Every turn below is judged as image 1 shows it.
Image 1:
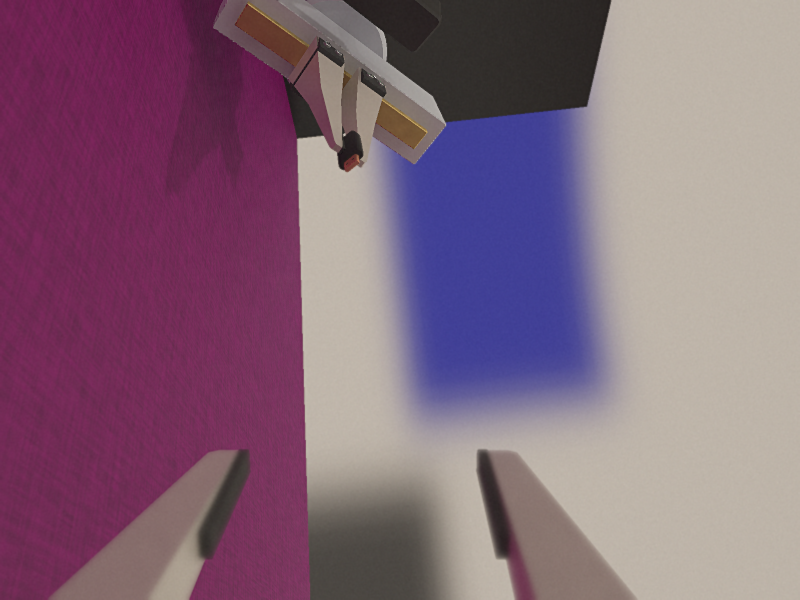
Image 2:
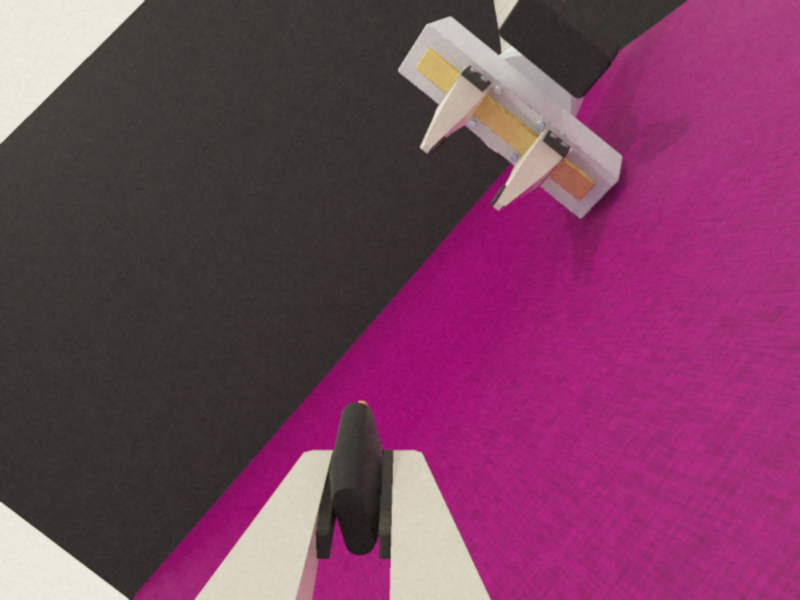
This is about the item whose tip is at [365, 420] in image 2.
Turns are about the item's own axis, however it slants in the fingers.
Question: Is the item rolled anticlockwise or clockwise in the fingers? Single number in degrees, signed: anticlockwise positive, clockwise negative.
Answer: -14
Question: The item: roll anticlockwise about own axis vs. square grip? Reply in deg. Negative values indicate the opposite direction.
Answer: -14
